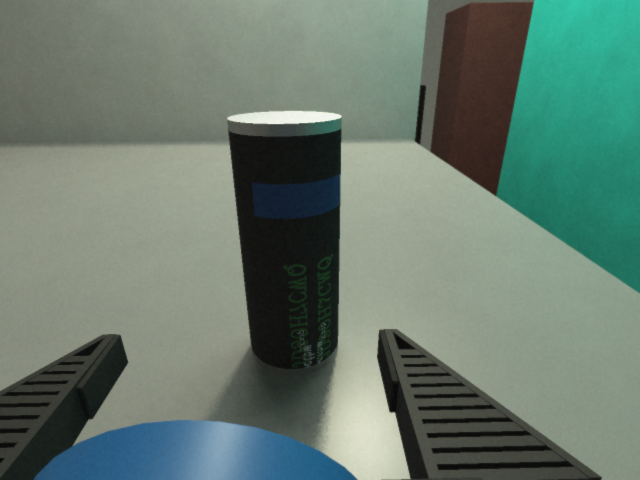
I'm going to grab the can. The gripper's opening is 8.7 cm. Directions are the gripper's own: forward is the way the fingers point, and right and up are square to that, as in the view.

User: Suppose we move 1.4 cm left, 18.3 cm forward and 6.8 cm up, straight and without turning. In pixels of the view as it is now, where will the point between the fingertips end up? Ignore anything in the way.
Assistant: (261, 99)

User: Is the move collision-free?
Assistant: No.

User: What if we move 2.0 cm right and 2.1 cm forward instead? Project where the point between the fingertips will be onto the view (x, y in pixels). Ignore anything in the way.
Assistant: (310, 309)

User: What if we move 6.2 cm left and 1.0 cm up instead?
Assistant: (62, 326)

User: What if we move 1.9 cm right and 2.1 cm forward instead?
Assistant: (307, 309)

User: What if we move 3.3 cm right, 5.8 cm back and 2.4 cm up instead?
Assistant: (378, 456)
